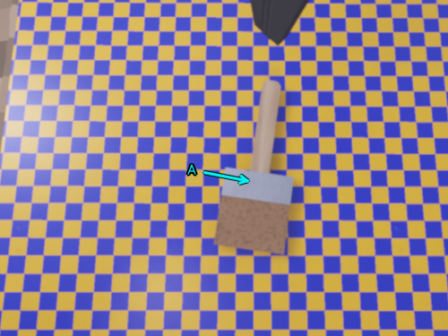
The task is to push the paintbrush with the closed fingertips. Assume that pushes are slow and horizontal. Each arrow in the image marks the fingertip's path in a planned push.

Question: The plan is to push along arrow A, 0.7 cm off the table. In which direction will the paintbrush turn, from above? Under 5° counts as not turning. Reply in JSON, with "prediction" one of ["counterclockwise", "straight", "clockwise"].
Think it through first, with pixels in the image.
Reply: The push goes from (204, 172) to (247, 180).
In the image, it goes mostly right.
The center of mass is at (257, 182).
The push's line passes through the center of mass.
Pushing right, through the center of mass, slides it with almost no turn.
Answer: {"prediction": "straight"}
